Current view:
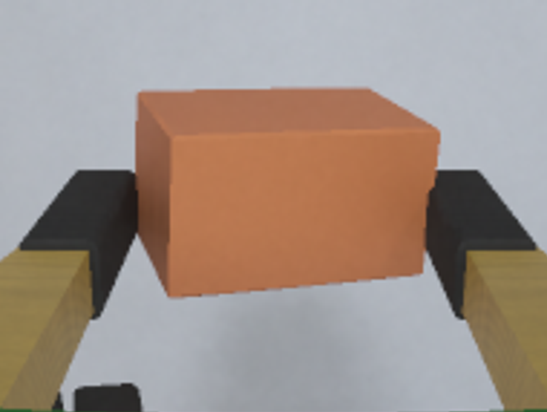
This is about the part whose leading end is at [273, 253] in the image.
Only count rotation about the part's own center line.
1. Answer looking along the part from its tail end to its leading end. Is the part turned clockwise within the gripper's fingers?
no

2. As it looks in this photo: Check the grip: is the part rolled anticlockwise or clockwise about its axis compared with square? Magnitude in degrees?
anticlockwise, 19.1 deg
